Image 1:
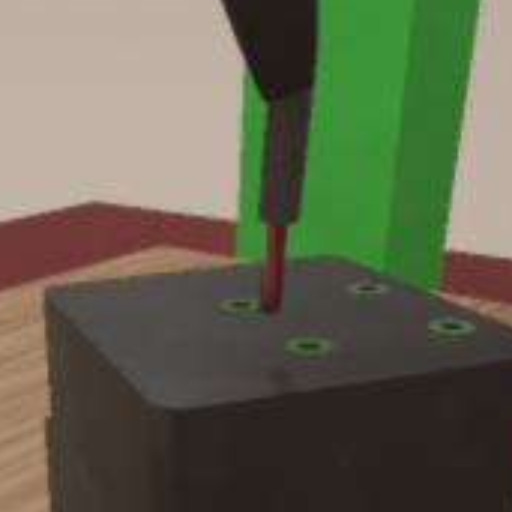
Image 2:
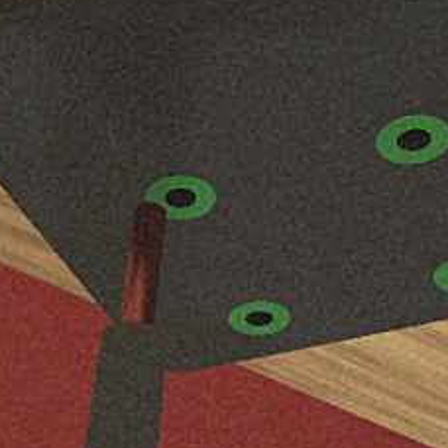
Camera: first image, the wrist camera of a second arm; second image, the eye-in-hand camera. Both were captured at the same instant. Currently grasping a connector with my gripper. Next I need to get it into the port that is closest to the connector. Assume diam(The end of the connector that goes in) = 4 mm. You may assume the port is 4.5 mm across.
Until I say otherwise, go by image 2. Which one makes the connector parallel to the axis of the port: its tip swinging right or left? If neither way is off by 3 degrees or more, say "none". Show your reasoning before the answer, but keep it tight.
Tip at (151, 207)
20 mm back along its center line: (132, 355)
If it were straight, that would be at (148, 353)
The difference has a component of 16.1 px left
At about 8.88 px/mm, that's 16.1 / 8.88 = 1.8 mm
Its tail end leans asin(1.8 / 20) = 5° that way, so its tip points right
So: left

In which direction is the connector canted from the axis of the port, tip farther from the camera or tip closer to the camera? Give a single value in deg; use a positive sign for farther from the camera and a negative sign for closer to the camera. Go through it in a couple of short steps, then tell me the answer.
Tip at (151, 207)
20 mm back along its center line: (132, 355)
If it were straight, that would be at (148, 353)
The difference has a component of 2.6 px farther from the camera
At about 4.59 px/mm, that's 2.6 / 4.59 = 0.6 mm
Its tail end leans asin(0.6 / 20) = 2° that way, so its tip points closer to the camera
So: -2

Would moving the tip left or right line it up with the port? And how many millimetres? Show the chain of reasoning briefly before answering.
Tip at (151, 207), port at (180, 197)
Gap along the axis ≈ 8.2 mm
Pushed straight in, it lands at (152, 157)
Its miss has a component of 28.4 px left
Scale that way ≈ 7.42 px/mm
Offset = 28.4 / 7.42 = 3.8 mm
So: right, 3.8 mm

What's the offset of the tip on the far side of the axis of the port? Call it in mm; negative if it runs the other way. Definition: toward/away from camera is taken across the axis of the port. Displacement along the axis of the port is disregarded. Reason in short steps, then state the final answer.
Image 2: tip at (151, 207), port at (180, 197)
Image 1: tip at (269, 312), port at (309, 346)
Let g be the gap along the axis, d the offset away from image 2's camera, and s the offset to the right in image 2
s ≈ -3.8 mm
In image 2 it looks 1.2 mm out along the axis: 0.8 g + 0.6 d + 0.01 s = 1.2
In image 1 it looks -8.1 mm across the axis (right is positive): 0.99 d - 0.13 s = -8.1
Solving: g = 8.1 mm, d = -8.7 mm
So: -8.7

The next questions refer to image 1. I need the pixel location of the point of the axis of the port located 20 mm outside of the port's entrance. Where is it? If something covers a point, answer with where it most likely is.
(317, 245)

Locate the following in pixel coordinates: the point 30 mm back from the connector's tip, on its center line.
(284, 150)

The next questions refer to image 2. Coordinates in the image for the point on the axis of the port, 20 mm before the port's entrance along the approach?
(181, 328)

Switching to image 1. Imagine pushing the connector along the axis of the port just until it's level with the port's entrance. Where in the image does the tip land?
(267, 352)
